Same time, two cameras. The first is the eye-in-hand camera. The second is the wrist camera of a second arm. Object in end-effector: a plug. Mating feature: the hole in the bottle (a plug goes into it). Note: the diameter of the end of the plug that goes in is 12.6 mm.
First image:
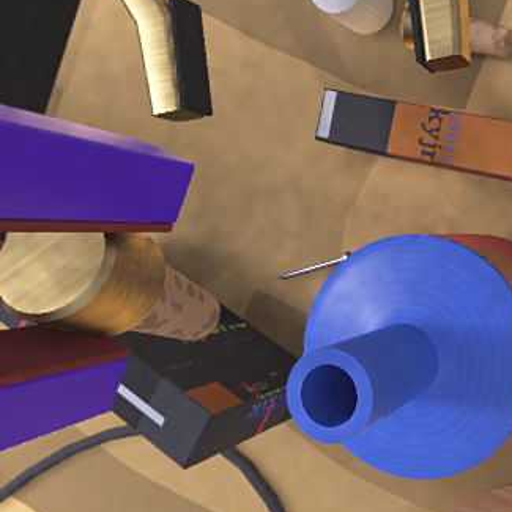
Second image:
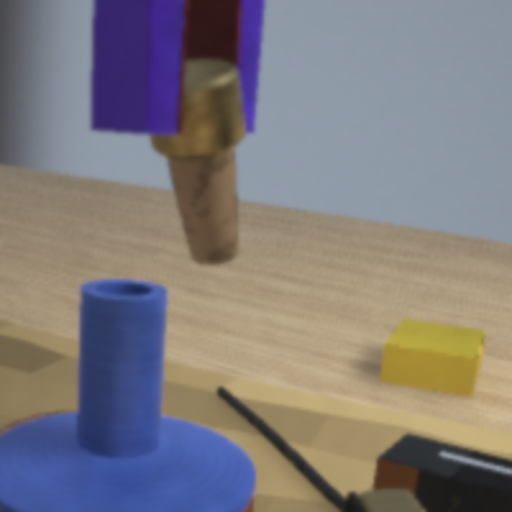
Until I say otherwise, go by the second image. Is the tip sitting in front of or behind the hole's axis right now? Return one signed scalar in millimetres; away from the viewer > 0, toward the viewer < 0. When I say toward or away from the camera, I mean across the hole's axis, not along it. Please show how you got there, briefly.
The second image: tip at (214, 253), hole at (124, 288)
The first image: tip at (196, 315), hole at (328, 395)
Let g be the gap along the axis, d the offset away from the second image's camera, and s the offset to the right in the second image
s ≈ 18.5 mm
In the second image it looks 7.8 mm out along the axis: 0.97 g + 0.24 d - 0.01 s = 7.8
In the first image it looks -24.7 mm across the axis (down is positive): 0.95 d - 0.32 s = -24.7
Solving: g = 13.1 mm, d = -19.8 mm
Answer: -19.8
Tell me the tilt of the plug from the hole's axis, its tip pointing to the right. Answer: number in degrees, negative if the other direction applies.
11
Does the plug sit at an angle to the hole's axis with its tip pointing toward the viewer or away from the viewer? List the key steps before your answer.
If it were straight, the plug would be seen about 79° from end-on
It's seen about 61° from end-on
Its tail end leans 79 - 61 = 18° toward the viewer, so its tip points away from the viewer
Answer: away
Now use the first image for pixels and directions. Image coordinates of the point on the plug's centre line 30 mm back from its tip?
(86, 272)
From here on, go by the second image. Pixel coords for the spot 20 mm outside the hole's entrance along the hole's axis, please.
(128, 200)
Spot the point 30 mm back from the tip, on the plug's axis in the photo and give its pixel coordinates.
(194, 109)
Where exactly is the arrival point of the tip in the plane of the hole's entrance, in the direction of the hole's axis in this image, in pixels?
(210, 316)
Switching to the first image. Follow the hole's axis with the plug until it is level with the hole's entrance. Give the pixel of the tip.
(240, 308)
